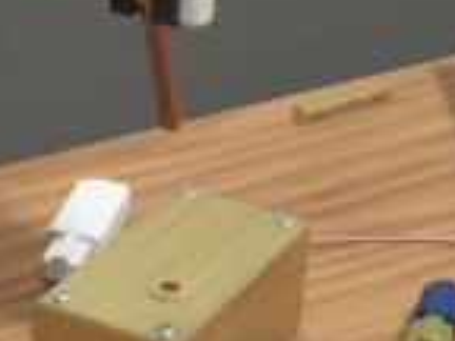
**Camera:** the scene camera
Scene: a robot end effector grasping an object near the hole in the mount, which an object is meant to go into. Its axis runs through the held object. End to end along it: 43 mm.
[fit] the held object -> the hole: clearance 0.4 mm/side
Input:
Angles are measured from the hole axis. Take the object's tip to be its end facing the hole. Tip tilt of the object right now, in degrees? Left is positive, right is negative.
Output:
-11°
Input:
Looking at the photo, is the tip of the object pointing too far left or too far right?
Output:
It's pointing too far right.
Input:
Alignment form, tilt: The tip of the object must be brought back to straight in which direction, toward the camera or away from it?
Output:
The tip must be brought back 9° toward the camera.
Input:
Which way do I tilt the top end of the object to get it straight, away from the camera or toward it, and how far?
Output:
Away from the camera, 9 degrees
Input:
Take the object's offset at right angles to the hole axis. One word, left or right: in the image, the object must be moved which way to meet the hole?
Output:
right
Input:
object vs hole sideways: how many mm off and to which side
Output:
2.0 mm, left
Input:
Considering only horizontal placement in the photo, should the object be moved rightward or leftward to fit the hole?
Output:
It should be moved rightward.
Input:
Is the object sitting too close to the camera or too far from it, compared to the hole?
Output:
Too far
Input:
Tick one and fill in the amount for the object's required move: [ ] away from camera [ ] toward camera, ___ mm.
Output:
Toward camera, 9.7 mm
